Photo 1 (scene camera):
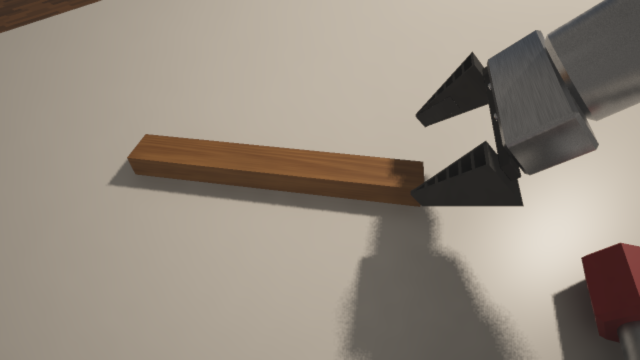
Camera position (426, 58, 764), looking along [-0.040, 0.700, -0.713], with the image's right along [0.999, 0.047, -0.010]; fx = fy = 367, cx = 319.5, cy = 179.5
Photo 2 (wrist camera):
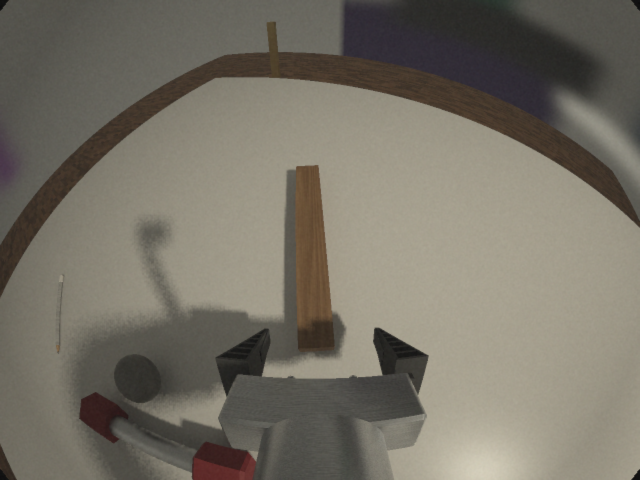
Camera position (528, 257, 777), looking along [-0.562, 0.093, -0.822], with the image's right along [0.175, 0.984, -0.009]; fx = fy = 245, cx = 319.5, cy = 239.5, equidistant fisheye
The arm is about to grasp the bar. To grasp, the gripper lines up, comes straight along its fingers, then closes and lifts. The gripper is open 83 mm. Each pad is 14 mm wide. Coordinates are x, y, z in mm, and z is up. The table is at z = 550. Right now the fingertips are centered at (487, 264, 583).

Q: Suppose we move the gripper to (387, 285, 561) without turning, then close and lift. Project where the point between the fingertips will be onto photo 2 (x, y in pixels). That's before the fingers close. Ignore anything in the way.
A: (324, 244)

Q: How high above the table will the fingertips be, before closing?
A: 11 mm

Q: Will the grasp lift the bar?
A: Yes

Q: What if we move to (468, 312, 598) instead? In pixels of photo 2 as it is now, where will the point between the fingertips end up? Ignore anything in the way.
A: (377, 297)

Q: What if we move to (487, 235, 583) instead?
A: (286, 342)
